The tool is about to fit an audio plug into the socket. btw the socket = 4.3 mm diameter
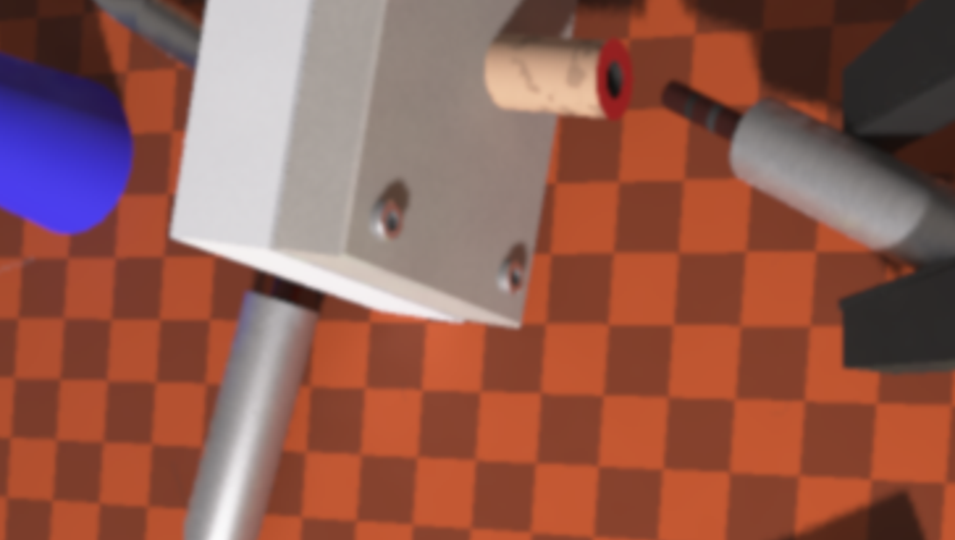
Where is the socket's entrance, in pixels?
(614, 79)
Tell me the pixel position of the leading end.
(667, 92)
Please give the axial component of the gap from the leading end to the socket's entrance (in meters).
0.0059
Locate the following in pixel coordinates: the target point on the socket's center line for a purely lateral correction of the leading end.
(658, 83)
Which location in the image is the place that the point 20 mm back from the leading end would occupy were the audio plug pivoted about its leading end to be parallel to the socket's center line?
(825, 105)
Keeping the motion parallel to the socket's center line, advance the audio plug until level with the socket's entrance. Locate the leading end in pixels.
(624, 89)
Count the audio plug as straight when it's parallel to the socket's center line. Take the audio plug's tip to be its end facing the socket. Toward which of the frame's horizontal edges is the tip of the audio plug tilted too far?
Toward the top edge
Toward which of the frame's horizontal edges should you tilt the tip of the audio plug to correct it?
Toward the bottom edge
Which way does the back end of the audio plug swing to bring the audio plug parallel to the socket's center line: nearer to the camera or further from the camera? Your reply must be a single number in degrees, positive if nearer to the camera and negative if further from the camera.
-11
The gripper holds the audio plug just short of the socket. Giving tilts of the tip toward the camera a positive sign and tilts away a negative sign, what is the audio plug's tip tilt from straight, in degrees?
-11°
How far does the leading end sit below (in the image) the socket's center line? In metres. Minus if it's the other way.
+0.0009
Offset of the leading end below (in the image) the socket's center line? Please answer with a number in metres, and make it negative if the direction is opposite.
+0.0009
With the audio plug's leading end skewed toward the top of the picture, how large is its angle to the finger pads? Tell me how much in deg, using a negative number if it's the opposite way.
+31
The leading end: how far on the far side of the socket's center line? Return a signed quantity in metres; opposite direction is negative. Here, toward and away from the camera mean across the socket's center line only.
+0.0025
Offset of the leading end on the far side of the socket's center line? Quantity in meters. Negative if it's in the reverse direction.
+0.0025
